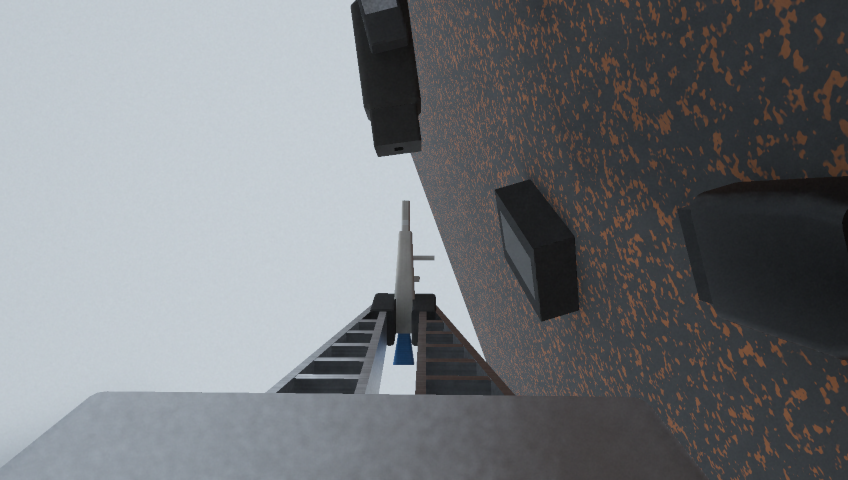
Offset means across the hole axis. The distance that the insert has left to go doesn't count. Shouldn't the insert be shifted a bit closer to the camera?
Yes
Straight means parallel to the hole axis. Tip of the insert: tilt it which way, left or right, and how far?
8° to the left
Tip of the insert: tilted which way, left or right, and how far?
8° to the right
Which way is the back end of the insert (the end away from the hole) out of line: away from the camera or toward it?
Toward it
